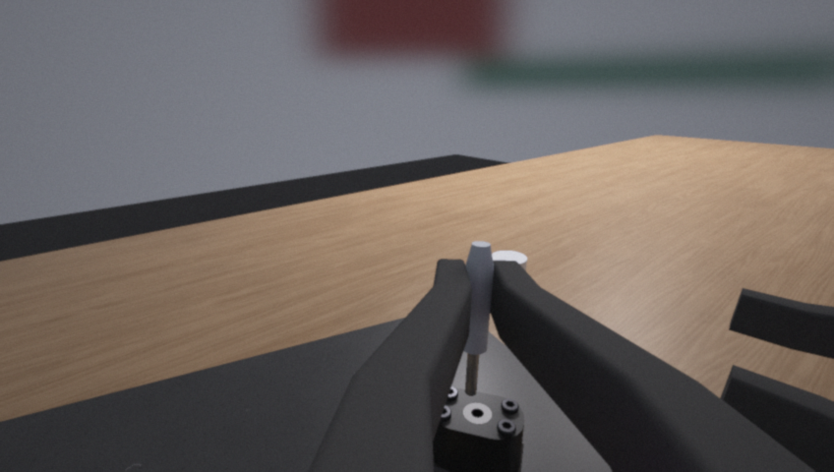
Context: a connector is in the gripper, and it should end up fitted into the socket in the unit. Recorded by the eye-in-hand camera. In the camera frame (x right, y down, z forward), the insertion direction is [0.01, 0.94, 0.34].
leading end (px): [470, 393]
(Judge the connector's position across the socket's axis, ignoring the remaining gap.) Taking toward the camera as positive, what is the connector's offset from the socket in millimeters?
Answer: 1.6 mm
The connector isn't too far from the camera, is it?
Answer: No, it isn't.
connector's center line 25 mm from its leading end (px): [475, 328]
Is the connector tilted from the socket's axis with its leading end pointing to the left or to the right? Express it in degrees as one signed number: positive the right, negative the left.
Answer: -1
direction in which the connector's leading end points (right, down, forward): [-0.02, 0.96, 0.28]
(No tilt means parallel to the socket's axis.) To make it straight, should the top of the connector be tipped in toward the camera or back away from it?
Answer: It should be tipped 4 degrees in toward the camera.
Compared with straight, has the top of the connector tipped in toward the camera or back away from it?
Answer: It has tipped 4 degrees back away from the camera.
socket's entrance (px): [477, 413]
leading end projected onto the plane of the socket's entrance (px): [469, 415]
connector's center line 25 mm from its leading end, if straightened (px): [473, 330]
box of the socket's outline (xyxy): [471, 408, 483, 417]
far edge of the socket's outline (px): [477, 408]
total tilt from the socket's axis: 4°
